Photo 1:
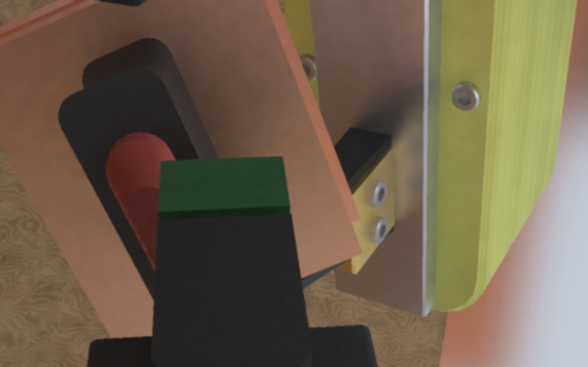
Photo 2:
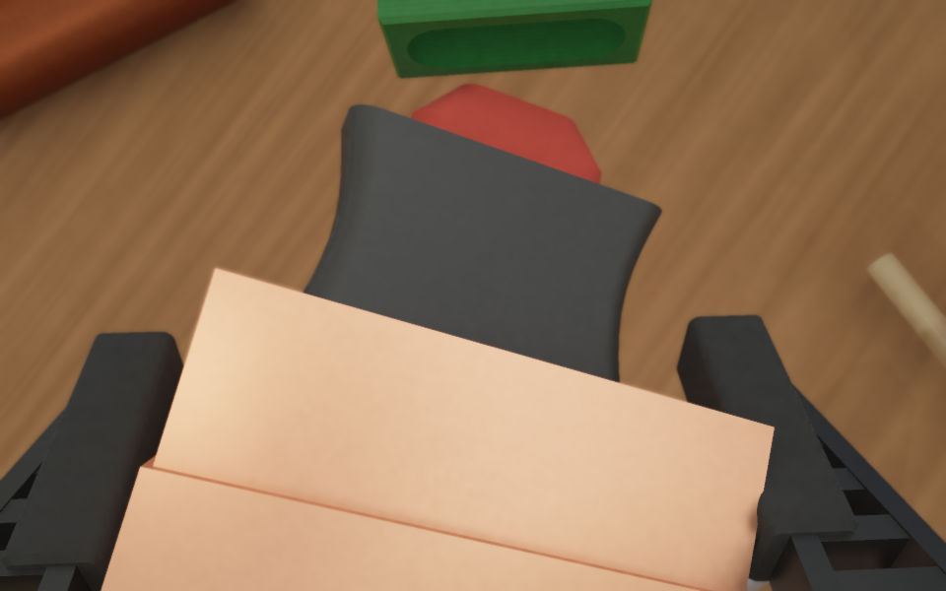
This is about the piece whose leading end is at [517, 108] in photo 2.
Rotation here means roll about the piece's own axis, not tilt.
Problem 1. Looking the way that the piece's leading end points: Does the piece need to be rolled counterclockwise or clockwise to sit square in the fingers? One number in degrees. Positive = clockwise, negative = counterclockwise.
-14
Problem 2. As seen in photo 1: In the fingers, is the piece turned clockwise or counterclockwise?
Counterclockwise
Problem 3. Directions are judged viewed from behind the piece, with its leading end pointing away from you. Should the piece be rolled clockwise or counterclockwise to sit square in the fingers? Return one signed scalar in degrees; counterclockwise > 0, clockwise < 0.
+14
